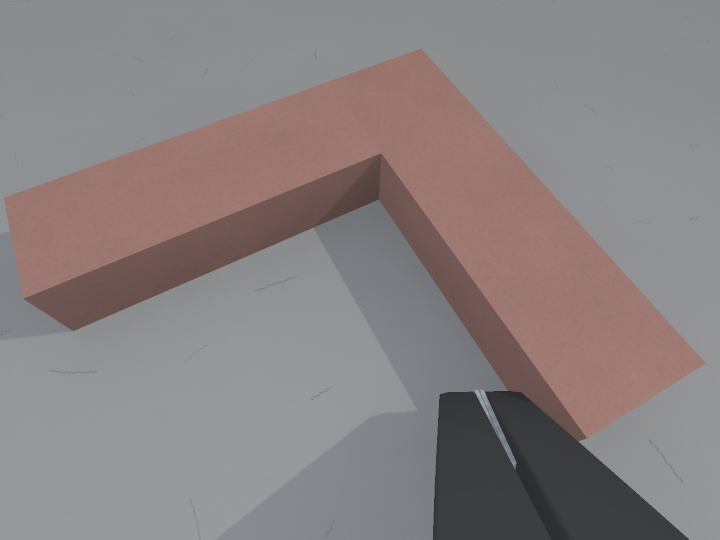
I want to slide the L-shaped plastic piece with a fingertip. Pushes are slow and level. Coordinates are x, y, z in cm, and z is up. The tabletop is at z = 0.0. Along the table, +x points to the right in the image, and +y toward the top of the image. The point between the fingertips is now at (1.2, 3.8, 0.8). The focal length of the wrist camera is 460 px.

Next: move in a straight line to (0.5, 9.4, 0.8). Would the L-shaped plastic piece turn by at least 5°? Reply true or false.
true

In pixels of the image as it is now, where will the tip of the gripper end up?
(424, 175)

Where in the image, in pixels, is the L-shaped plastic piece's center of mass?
(354, 210)
